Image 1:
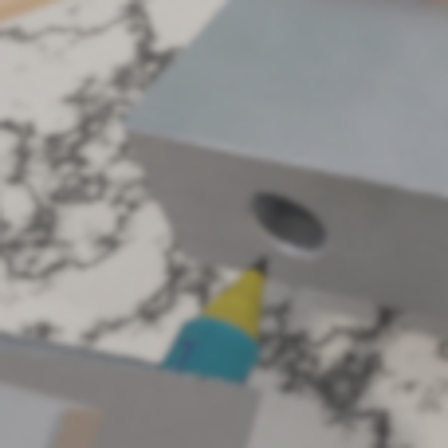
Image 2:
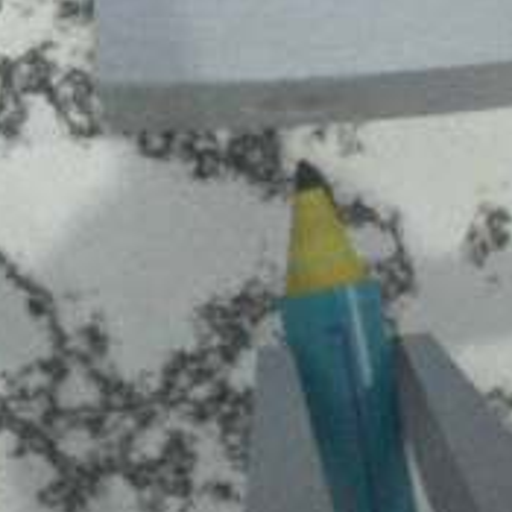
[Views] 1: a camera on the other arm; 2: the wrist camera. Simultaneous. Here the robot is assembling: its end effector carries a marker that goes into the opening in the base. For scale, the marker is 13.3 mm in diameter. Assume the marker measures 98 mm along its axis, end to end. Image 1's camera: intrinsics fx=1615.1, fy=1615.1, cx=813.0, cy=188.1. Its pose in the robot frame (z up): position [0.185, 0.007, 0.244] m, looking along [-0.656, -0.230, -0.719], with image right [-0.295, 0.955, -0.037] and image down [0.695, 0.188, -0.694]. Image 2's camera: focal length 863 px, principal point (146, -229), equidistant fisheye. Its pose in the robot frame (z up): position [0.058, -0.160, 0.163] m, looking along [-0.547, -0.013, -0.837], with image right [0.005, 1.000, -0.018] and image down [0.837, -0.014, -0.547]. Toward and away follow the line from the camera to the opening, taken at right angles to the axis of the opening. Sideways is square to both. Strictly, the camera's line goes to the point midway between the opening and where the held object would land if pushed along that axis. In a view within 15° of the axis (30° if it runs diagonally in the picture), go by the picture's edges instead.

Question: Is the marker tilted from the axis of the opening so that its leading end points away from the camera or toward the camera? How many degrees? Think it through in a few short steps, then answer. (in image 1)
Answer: Leading end at (264, 258)
20 mm back along its center line: (215, 351)
If it were straight, that would be at (199, 349)
The difference has a component of 4.4 px toward the camera
At about 2.9 px/mm, that's 4.4 / 2.9 = 1.5 mm
Its back end leans asin(1.5 / 20) = 4° that way, so its leading end points away from the camera
=> Away, 4°
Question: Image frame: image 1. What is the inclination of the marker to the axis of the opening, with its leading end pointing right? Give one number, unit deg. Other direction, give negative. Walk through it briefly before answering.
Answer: Leading end at (264, 258)
20 mm back along its center line: (215, 351)
If it were straight, that would be at (199, 349)
The difference has a component of 14.2 px right
At about 6.48 px/mm, that's 14.2 / 6.48 = 2.2 mm
Its back end leans asin(2.2 / 20) = 6° that way, so its leading end points left
=> -6
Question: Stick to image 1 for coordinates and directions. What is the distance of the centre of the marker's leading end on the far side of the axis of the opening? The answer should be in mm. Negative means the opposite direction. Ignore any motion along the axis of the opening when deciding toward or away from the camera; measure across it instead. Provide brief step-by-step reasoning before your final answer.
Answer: Image 1: leading end at (264, 258), opening at (287, 225)
Image 2: leading end at (301, 159), opening at (299, 106)
Let g be the gap along the axis, d the offset away from image 1's camera, and s the offset to the right in image 1
s ≈ 0.1 mm
In image 1 it looks 6.6 mm out along the axis: 0.86 g + 0.52 d = 6.6
In image 2 it looks -0.1 mm across the axis (right is positive): -0.72 d + 0.7 s = -0.1
Solving: g = 7.5 mm, d = 0.2 mm
=> +0.2
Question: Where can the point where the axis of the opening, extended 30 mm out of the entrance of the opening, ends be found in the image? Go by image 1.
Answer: (191, 359)
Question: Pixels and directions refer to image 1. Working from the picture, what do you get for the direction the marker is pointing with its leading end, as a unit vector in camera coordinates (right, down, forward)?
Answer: [0.16, -0.72, 0.68]
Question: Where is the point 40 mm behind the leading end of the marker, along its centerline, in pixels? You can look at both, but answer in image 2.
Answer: (353, 439)
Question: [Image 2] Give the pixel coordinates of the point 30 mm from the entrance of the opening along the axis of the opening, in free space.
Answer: (310, 322)
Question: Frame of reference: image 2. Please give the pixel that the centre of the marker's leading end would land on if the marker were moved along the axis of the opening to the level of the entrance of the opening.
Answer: (298, 107)
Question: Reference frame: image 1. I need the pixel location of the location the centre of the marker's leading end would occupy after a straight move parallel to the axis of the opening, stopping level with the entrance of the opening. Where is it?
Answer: (287, 226)
